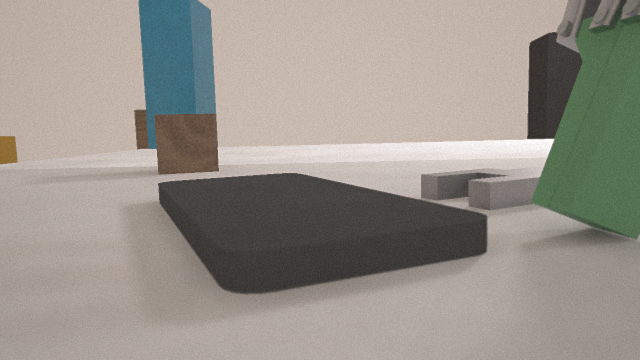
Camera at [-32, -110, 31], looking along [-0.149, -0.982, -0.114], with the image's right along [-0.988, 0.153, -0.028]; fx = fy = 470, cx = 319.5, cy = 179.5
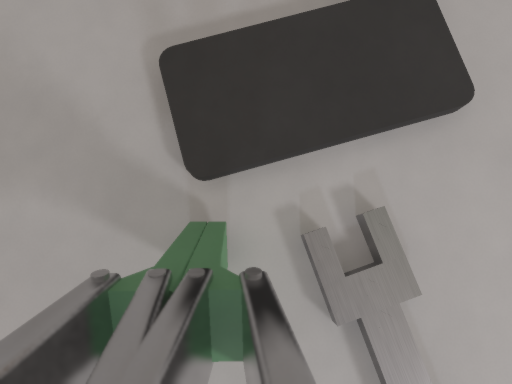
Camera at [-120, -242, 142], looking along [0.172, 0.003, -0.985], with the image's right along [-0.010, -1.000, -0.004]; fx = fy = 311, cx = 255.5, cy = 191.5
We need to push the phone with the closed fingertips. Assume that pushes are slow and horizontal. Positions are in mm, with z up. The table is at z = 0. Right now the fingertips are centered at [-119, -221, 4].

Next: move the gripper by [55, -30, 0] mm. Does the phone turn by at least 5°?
Yes

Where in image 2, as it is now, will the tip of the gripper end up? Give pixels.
[274, 125]

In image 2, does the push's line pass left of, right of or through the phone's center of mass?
Left of it
